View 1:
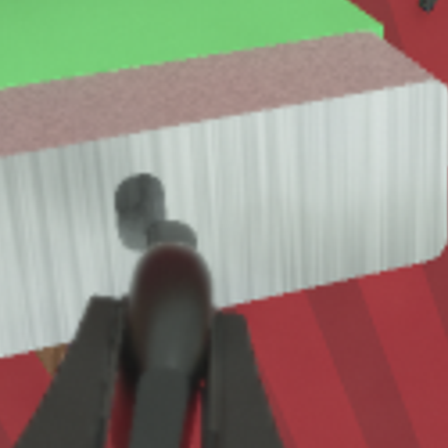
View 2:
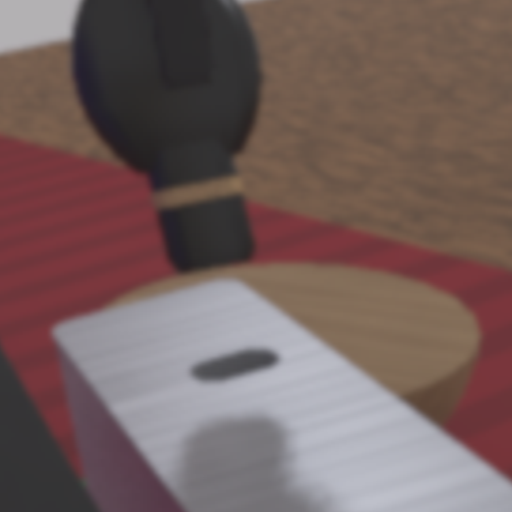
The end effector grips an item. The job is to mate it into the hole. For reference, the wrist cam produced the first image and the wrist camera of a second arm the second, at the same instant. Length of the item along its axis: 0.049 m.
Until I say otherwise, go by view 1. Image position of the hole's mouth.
x=141, y=212
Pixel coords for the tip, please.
x=167, y=254
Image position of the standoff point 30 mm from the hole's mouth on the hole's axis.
x=194, y=296
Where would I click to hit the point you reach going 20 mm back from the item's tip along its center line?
x=164, y=314
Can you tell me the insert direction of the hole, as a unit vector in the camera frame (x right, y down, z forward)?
[-0.38, -0.42, 0.82]
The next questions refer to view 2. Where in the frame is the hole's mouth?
x=234, y=364
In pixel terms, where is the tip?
x=215, y=267
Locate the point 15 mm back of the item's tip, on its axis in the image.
x=191, y=172
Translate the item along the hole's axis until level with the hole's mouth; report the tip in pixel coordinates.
x=235, y=364
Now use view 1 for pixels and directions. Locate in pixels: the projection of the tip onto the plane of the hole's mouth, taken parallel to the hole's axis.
x=141, y=212
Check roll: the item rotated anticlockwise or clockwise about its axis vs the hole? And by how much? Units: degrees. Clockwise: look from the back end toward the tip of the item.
12 degrees clockwise
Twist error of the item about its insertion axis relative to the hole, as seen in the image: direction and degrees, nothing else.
clockwise 12°
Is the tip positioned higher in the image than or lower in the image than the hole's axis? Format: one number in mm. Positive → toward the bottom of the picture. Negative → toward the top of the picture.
-0.1
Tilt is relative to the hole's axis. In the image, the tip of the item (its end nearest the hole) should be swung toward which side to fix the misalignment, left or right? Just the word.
left
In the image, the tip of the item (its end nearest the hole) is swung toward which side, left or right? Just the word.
right
